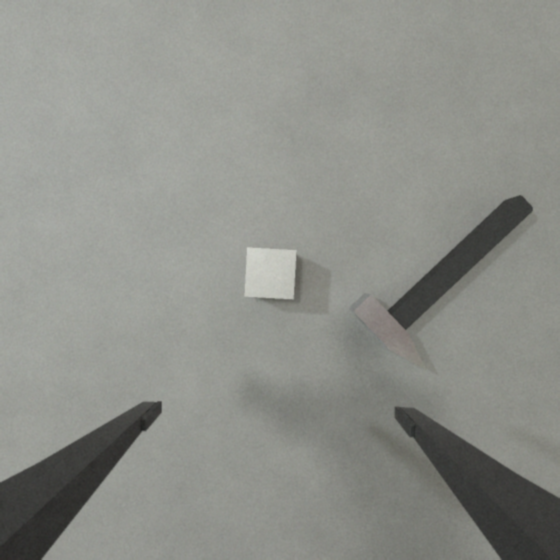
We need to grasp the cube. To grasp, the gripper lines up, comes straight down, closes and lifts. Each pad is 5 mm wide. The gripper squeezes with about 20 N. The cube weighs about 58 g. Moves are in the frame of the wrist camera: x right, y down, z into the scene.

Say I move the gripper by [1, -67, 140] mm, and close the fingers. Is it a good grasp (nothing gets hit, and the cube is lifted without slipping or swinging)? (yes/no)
yes

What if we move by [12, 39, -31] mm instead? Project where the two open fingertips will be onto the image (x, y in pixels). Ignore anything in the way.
[163, 550] and [459, 557]

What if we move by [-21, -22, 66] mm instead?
[167, 333] and [326, 337]
